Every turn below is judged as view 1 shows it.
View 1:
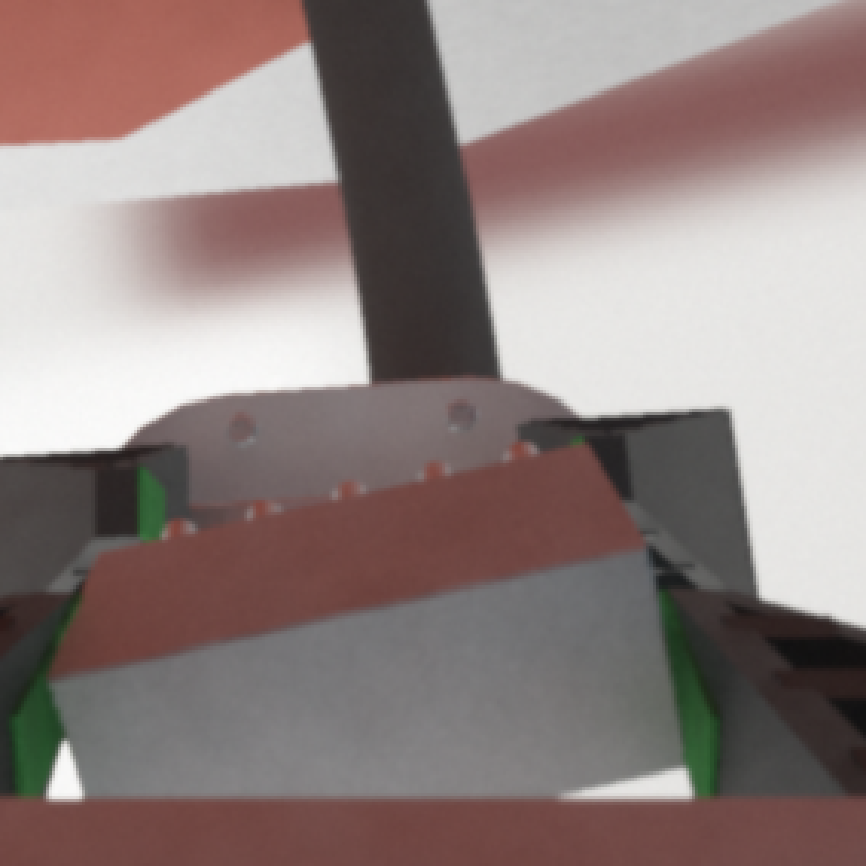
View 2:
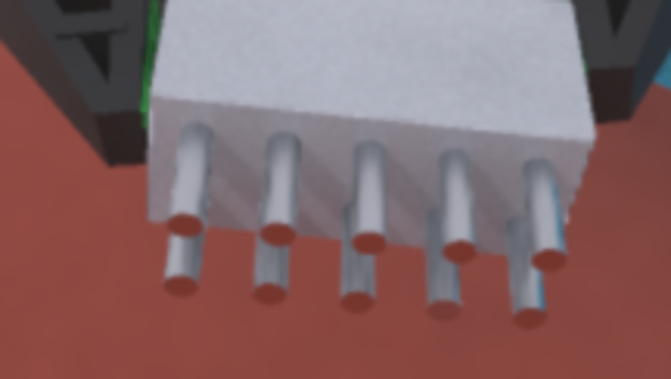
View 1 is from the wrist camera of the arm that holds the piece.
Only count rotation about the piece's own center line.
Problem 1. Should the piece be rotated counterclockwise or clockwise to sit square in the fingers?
Clockwise
